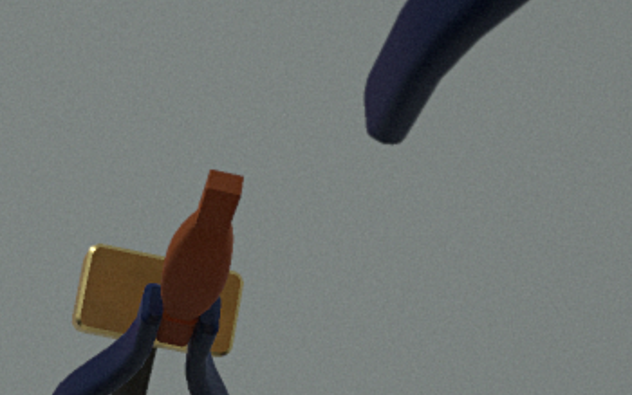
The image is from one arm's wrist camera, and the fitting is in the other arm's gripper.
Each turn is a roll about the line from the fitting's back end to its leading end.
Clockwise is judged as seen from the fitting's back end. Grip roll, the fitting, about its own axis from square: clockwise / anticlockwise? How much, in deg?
anticlockwise, 3 degrees
